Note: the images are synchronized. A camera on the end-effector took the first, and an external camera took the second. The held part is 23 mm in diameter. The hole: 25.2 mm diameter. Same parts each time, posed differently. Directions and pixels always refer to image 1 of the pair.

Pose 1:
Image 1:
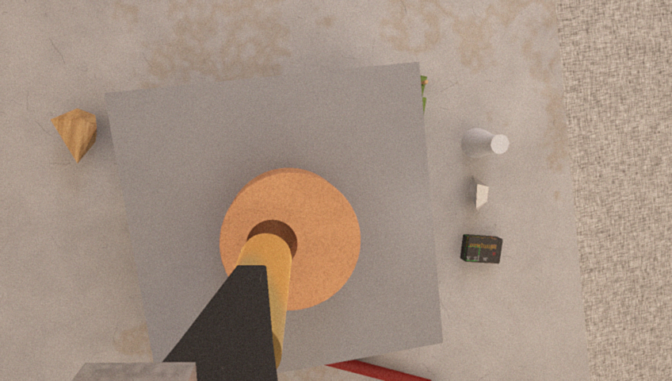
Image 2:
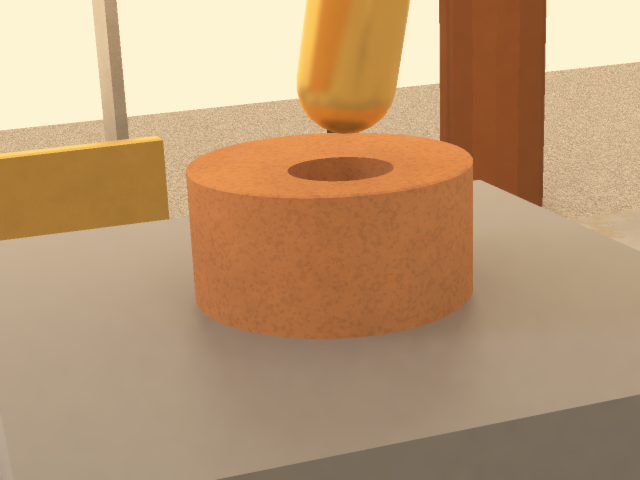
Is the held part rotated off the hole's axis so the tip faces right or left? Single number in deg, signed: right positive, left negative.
+5
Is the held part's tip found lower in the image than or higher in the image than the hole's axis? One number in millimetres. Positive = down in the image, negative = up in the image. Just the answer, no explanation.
-0.4
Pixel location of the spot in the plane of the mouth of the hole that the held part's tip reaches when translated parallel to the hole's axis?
[268, 244]

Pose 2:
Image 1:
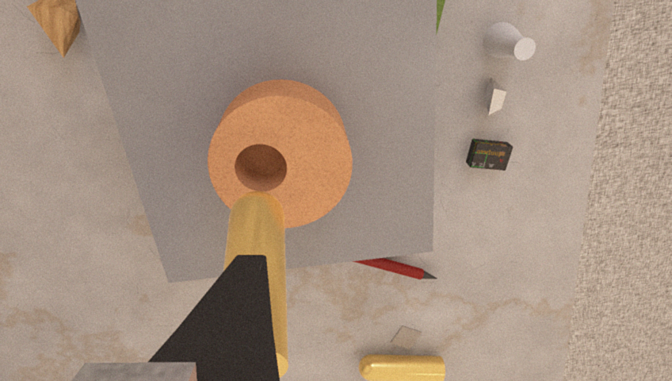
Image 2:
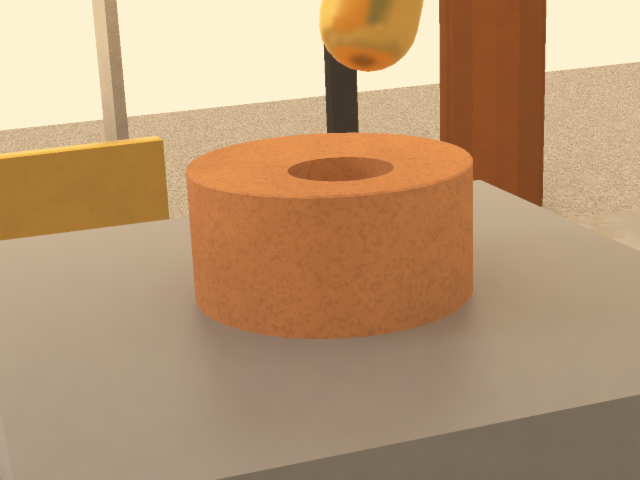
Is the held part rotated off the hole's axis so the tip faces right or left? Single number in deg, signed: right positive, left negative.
-5
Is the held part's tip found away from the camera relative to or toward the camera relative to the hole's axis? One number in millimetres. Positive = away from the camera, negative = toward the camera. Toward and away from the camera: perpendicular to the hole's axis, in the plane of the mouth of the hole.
+5.1
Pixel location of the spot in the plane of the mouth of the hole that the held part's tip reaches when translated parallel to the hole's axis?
[261, 178]

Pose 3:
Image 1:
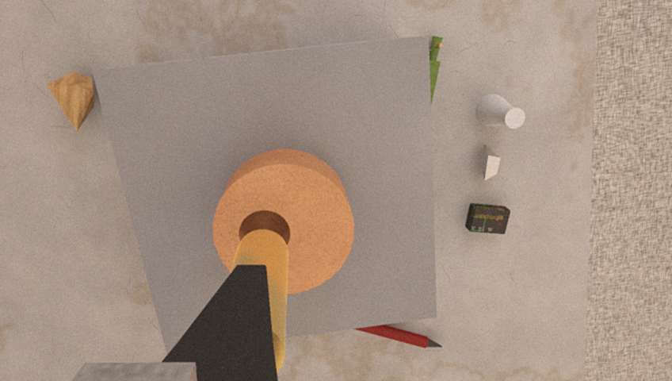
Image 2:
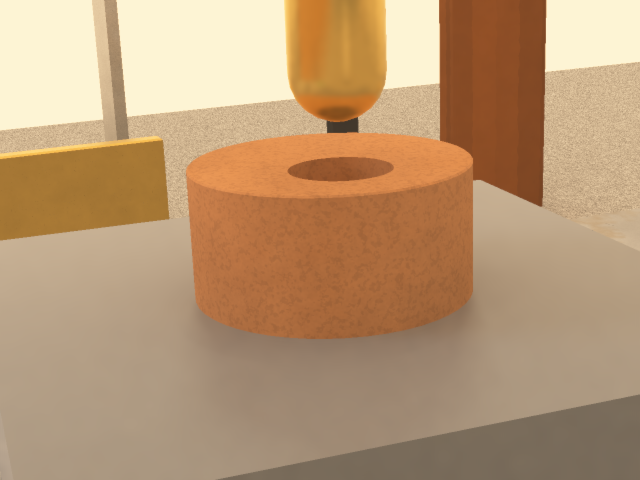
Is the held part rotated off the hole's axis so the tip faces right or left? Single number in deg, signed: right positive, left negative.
0
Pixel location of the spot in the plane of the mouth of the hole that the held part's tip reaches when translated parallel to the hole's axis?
[265, 234]

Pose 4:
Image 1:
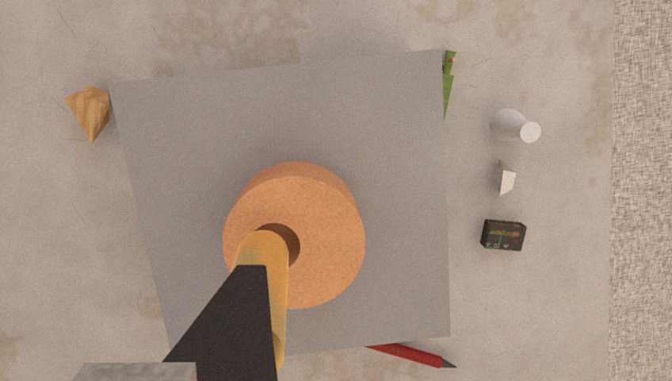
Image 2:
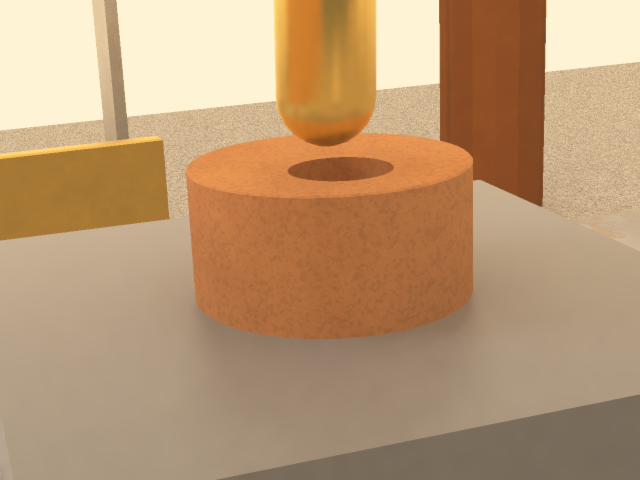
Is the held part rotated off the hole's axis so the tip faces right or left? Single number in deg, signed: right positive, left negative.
-2
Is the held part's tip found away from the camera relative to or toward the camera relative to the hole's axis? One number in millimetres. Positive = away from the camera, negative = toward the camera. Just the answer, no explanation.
-3.0
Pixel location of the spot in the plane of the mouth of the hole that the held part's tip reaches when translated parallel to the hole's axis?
[266, 239]
